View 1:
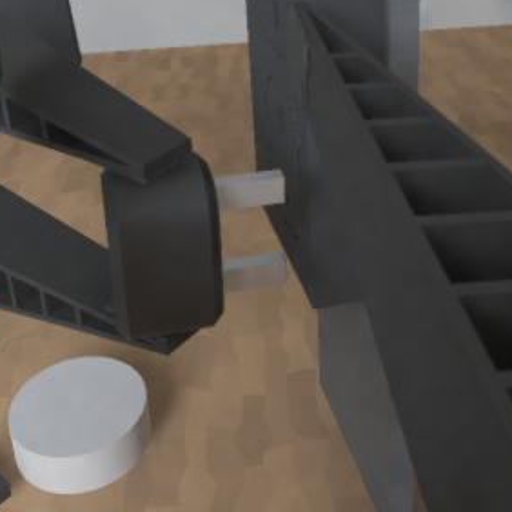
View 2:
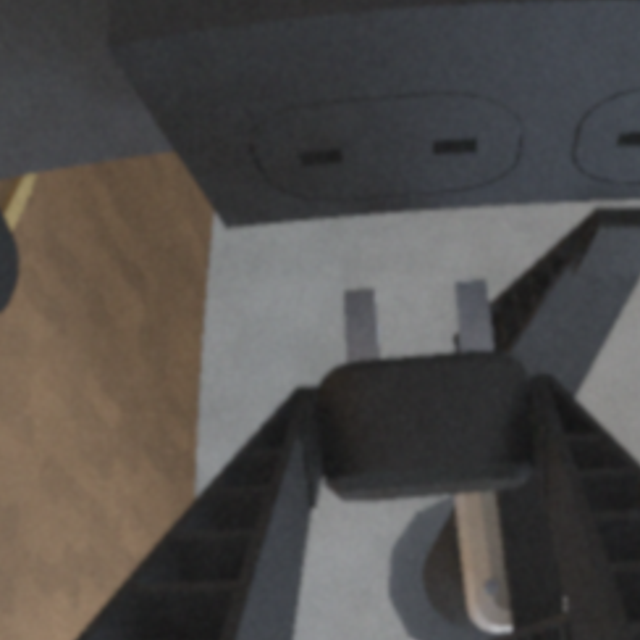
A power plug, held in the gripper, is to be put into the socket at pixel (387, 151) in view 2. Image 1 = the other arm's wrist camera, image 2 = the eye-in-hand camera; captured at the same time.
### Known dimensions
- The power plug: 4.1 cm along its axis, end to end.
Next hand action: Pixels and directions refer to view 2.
Move the power plug 0.0040 m left and 0.0386 m closer to the camera. Then slide it straight in.
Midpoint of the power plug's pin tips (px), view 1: (284, 227)
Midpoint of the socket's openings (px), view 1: (283, 155)
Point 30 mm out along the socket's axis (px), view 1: (176, 171)
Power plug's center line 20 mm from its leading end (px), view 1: (199, 239)
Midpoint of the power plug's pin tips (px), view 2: (415, 286)
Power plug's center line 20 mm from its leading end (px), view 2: (422, 384)
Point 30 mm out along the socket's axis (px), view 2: (393, 327)
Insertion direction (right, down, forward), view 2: [-0.07, -0.99, 0.15]
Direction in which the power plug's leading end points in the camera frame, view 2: [-0.09, -0.98, 0.15]
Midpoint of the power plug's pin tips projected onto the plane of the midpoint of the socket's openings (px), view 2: (412, 240)
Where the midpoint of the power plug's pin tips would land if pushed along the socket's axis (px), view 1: (326, 220)

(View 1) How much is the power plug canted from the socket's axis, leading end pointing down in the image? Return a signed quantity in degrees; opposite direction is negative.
1
